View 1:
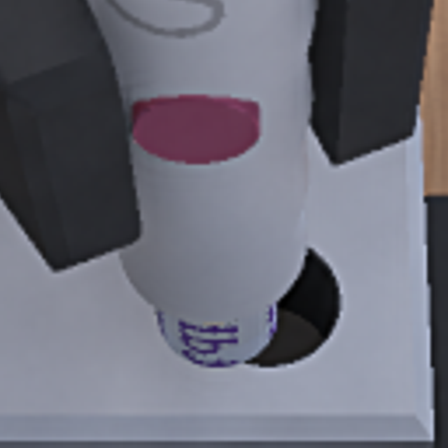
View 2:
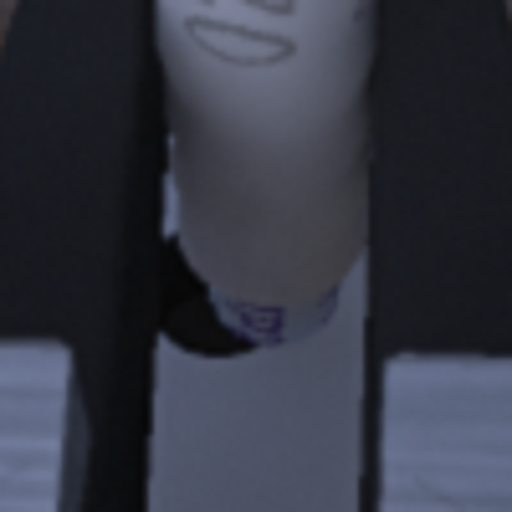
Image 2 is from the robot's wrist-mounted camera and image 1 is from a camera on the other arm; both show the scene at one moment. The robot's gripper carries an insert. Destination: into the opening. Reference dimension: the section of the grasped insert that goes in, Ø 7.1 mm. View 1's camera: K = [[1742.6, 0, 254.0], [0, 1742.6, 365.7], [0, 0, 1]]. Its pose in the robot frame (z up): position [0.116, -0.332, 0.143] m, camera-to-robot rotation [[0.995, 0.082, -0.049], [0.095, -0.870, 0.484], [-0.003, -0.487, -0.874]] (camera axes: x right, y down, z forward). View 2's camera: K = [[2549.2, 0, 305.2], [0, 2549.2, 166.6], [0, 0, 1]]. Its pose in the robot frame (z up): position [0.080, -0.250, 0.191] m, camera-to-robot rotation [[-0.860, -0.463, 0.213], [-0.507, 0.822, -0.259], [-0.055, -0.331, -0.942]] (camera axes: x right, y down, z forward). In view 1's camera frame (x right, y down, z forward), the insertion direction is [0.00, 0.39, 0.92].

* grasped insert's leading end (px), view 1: x=218, y=314
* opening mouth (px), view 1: x=268, y=300
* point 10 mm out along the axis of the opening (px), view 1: x=269, y=222
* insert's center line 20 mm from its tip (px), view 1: x=205, y=143
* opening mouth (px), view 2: x=219, y=286
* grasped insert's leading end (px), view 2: x=275, y=288
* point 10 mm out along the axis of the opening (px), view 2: x=211, y=214
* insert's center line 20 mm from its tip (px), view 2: x=270, y=133
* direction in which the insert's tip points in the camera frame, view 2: [0.00, 0.42, 0.91]
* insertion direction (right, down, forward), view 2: [0.01, 0.43, 0.90]
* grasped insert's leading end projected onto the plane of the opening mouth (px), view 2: x=275, y=291
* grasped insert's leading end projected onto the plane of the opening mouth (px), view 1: x=218, y=317

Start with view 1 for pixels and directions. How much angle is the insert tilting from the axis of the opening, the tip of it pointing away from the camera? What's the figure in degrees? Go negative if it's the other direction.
+0.1

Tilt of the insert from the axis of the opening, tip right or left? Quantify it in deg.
0.6° right

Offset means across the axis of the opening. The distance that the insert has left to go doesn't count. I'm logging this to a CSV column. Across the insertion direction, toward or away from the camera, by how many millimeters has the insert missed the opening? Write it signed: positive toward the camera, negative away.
1

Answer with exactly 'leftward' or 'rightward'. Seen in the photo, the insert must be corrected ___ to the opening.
rightward

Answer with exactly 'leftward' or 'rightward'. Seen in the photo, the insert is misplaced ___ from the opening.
leftward
